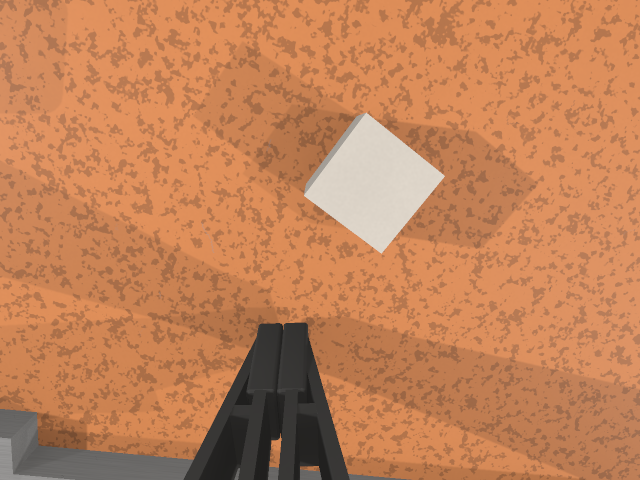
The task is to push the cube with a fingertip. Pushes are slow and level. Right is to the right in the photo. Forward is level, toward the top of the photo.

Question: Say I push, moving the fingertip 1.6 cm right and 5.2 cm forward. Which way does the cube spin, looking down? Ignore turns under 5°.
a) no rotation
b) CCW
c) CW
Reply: c
